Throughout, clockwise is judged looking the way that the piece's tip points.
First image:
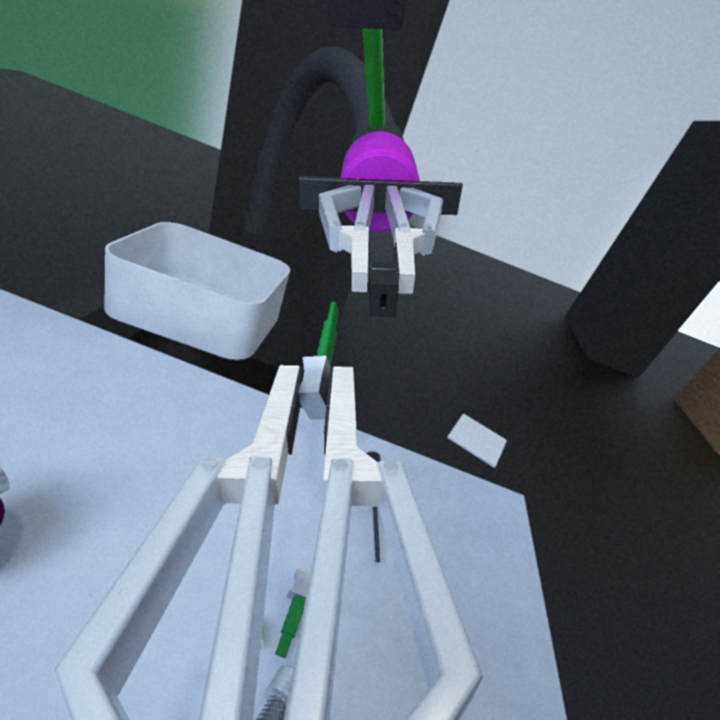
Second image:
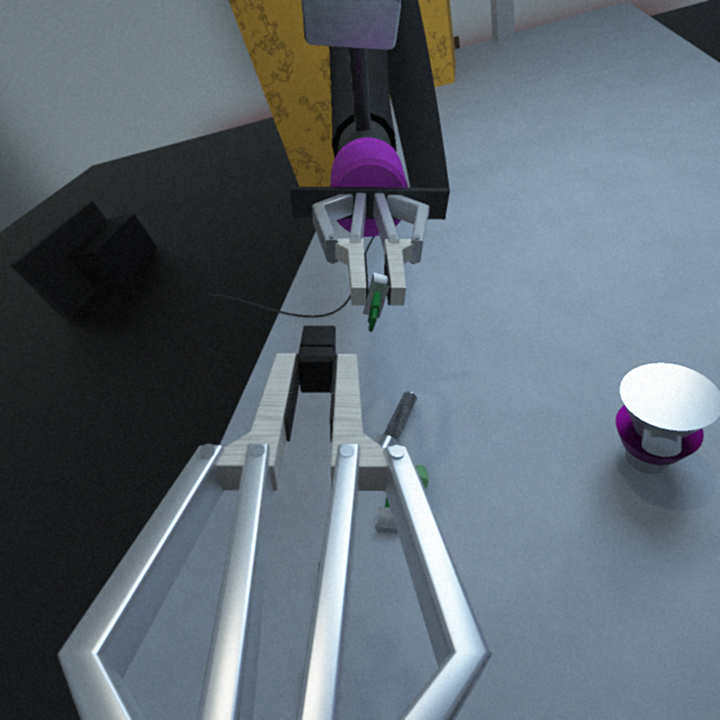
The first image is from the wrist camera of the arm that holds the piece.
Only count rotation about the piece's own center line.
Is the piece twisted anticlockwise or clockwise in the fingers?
anticlockwise
